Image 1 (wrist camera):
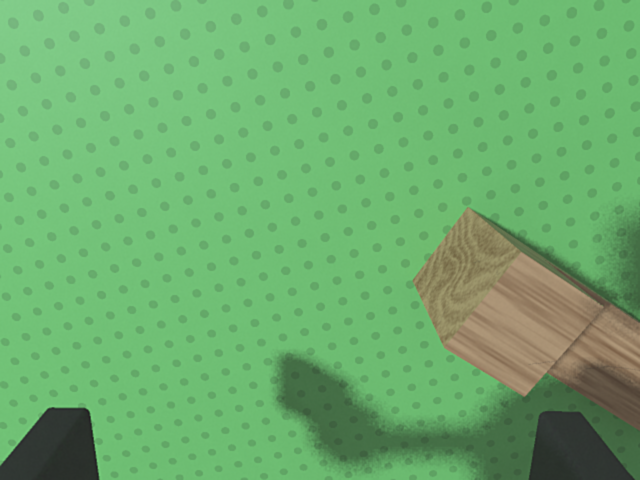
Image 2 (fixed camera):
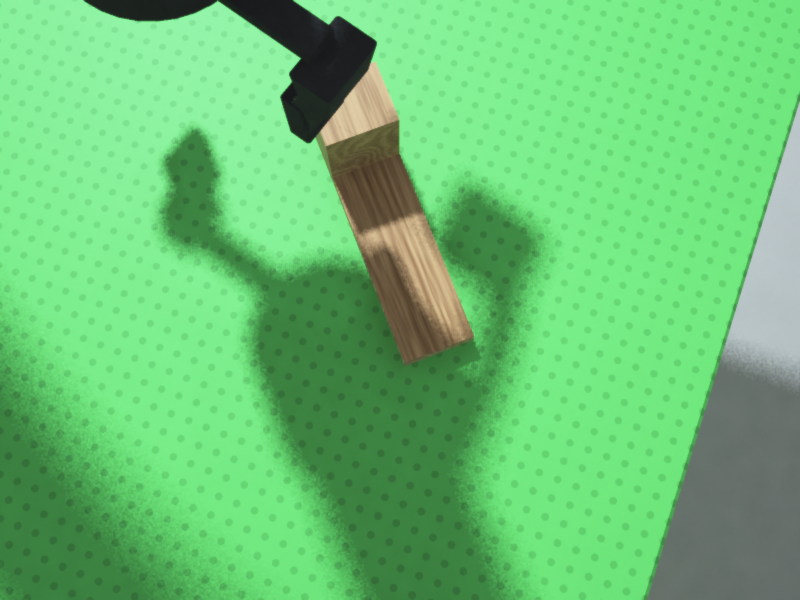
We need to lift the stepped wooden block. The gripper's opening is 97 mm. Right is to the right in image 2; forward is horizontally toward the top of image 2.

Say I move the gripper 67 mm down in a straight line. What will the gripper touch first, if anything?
The stepped wooden block
